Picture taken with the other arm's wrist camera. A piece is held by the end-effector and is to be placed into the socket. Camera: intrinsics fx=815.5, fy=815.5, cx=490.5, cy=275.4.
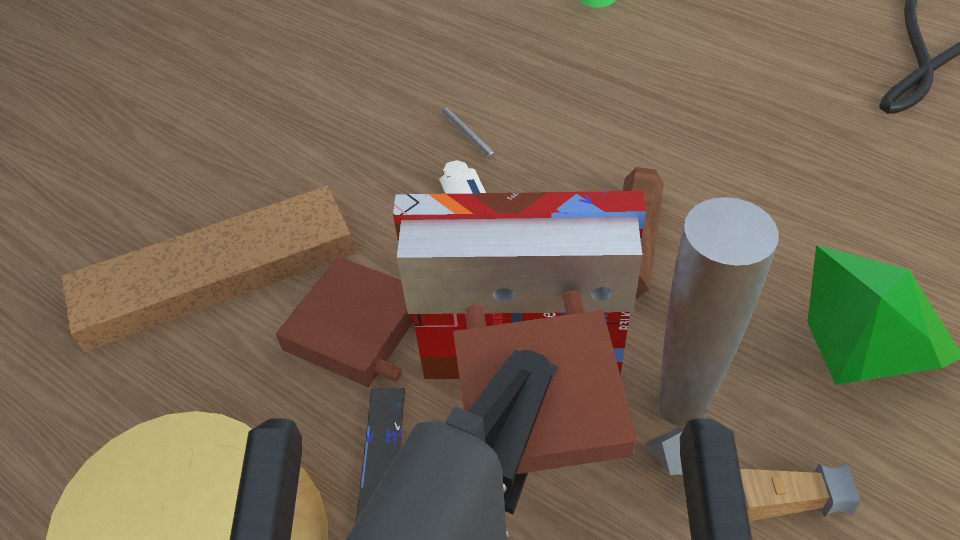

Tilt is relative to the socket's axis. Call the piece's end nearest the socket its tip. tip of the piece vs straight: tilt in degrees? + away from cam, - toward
-5.3°

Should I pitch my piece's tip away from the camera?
Yes.

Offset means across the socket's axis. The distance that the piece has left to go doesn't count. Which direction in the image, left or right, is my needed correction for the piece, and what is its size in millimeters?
Right, 10.9 mm

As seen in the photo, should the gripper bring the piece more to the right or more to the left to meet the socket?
It should bring it more to the right.

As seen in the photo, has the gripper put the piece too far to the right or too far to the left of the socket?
It has put it too far to the left.

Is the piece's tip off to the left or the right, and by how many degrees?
The left, 9.0°
